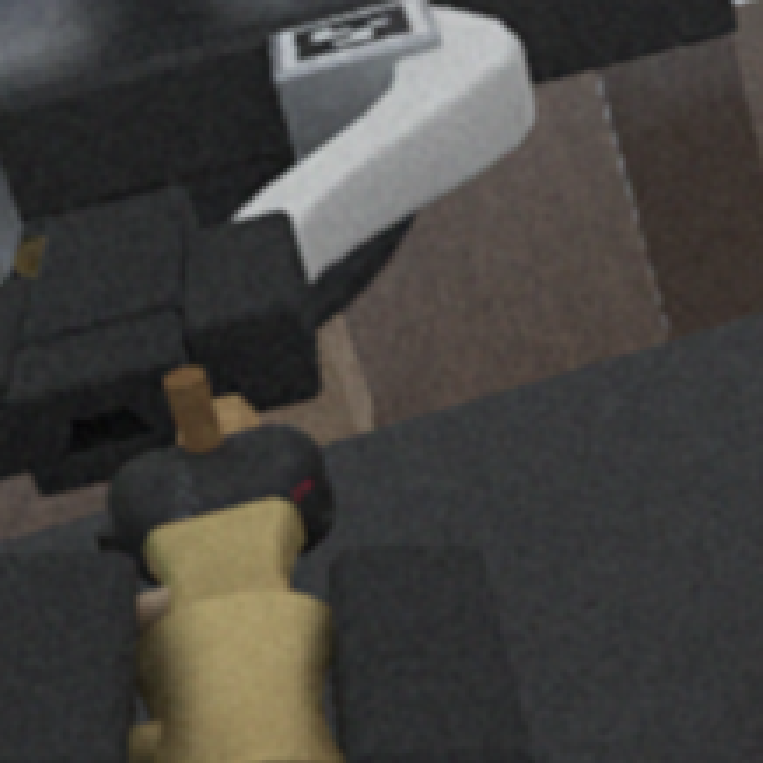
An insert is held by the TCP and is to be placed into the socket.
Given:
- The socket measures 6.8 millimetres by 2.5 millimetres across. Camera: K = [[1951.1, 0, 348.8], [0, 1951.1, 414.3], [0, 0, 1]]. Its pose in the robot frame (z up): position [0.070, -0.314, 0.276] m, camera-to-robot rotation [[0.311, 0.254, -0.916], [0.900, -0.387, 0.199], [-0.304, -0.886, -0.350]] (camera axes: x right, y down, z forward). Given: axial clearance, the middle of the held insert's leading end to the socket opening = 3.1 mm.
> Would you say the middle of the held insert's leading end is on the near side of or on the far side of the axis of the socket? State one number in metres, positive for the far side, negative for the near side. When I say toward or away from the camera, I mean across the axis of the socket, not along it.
-0.0035

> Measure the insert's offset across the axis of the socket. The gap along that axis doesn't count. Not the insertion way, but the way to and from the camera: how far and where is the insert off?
3.5 mm too close to the camera

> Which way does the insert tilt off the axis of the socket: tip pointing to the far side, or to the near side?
near side

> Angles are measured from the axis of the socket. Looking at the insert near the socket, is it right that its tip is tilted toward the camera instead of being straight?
Yes

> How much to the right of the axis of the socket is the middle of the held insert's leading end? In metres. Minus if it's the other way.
+0.0077

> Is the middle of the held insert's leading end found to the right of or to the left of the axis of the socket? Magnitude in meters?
right, 0.0077 m

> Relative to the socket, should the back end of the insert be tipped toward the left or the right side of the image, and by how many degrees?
Toward the left side, 2 degrees

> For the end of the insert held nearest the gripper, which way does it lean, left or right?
right

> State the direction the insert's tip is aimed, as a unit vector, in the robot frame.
[-0.95, 0.27, 0.13]

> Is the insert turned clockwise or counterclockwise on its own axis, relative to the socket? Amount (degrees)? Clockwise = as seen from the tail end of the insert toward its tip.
clockwise, 1°

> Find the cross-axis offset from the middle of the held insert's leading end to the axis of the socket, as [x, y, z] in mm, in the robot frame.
[-2.5, -8.1, -0.2]

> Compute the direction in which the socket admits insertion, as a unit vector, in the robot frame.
[-0.95, 0.29, 0.08]
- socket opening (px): (106, 430)
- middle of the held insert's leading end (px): (214, 412)
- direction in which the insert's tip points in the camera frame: [-0.10, -0.46, 0.88]
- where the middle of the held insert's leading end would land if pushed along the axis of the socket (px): (215, 394)
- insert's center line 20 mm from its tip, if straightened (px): (213, 547)
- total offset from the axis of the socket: 0.0085 m
